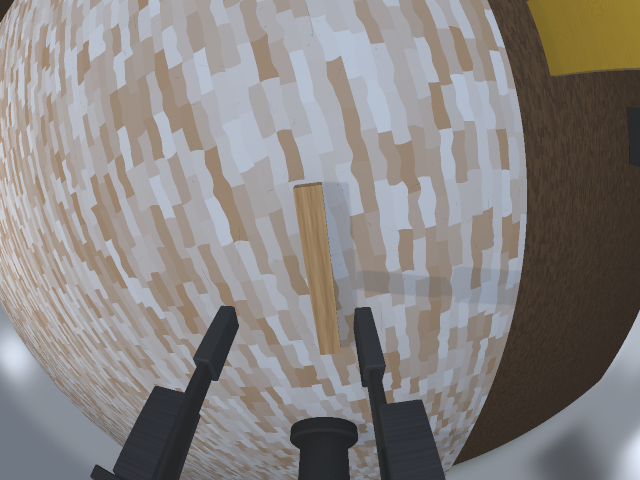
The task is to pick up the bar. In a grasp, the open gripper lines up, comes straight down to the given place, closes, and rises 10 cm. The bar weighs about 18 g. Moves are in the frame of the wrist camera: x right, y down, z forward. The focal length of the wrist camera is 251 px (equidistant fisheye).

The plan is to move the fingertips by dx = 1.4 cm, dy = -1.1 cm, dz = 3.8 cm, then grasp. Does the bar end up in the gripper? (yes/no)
no

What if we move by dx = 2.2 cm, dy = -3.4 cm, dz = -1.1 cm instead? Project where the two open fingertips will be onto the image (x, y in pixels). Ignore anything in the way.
(272, 254) and (404, 252)

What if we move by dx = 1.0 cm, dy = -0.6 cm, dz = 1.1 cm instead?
(259, 301) and (368, 301)

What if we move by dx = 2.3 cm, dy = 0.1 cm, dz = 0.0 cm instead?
(280, 320) and (397, 317)

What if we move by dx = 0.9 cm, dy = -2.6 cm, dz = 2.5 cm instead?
(262, 264) and (363, 263)

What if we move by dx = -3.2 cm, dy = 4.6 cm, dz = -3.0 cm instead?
(173, 407) and (288, 426)

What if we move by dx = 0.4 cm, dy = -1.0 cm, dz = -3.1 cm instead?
(220, 316) and (374, 318)

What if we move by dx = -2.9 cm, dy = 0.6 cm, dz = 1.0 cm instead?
(197, 317) and (297, 322)
